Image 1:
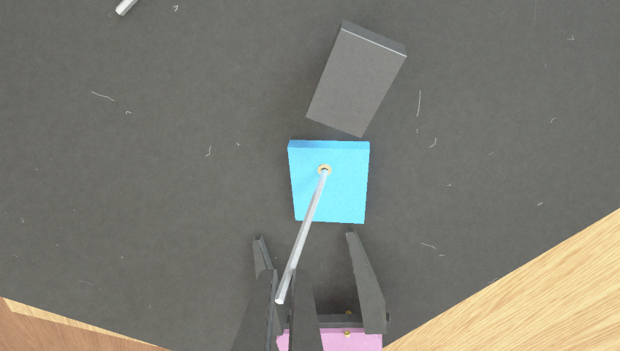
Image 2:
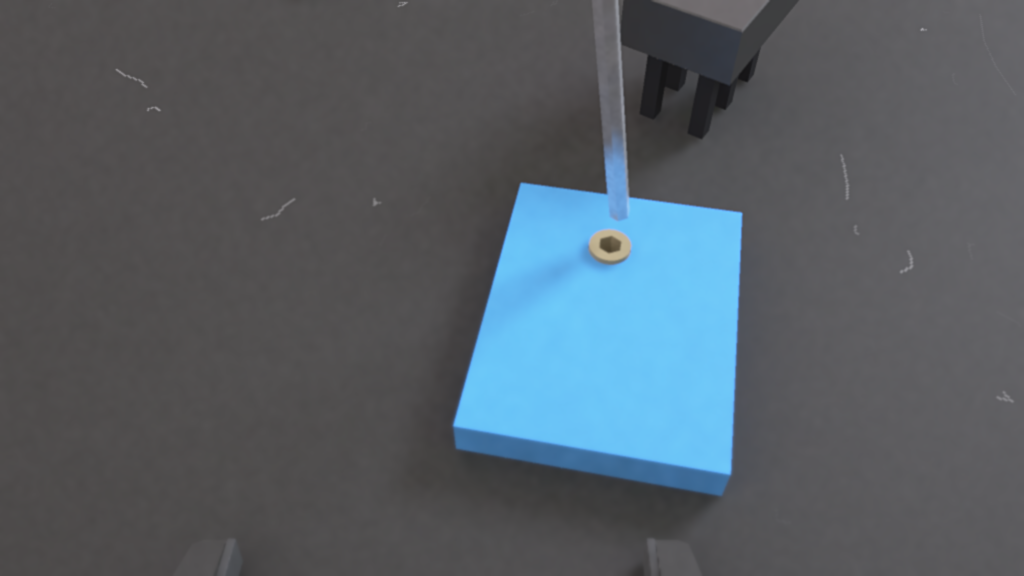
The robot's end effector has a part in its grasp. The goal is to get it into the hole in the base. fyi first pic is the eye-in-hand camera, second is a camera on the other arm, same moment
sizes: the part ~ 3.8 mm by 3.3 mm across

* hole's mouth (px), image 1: x=324, y=170
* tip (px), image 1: x=325, y=171
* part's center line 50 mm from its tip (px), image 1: x=298, y=245
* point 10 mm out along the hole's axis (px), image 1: x=322, y=182
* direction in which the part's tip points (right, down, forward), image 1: [0.25, -0.61, 0.75]
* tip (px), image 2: x=619, y=214
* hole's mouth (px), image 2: x=610, y=244
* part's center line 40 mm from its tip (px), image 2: x=606, y=20
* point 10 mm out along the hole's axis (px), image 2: x=614, y=206
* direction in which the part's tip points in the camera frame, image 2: [0.14, 0.64, 0.75]
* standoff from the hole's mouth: 5 mm
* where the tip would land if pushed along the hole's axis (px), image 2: x=617, y=232
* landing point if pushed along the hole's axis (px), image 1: x=325, y=166

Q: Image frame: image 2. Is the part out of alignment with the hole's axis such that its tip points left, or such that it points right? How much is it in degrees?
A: right, 8°

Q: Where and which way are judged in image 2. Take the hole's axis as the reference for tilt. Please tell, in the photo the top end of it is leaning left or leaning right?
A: left

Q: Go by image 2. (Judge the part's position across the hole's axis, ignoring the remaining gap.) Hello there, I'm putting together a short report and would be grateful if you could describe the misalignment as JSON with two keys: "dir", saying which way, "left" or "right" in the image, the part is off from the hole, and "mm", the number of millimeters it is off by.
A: {"dir": "right", "mm": 1}

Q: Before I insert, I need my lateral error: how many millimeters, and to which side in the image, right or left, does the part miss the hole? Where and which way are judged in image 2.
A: 1 mm, right

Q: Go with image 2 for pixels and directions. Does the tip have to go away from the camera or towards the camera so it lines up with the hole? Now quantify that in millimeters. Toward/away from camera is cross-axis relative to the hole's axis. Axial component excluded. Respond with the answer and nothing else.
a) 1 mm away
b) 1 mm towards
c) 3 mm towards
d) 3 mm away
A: c
